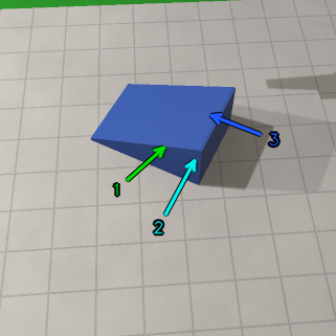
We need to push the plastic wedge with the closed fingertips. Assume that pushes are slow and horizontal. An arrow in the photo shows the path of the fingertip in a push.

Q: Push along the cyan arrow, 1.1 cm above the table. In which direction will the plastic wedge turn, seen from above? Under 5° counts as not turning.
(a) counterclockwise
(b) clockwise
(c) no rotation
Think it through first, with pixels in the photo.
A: The push goes from (165, 214) to (194, 161).
In the photo, it goes mostly up.
The center of mass is at (176, 127).
The push's line passes right of the center of mass.
Pushing up, right of the center of mass, turns it counterclockwise.
Answer: a
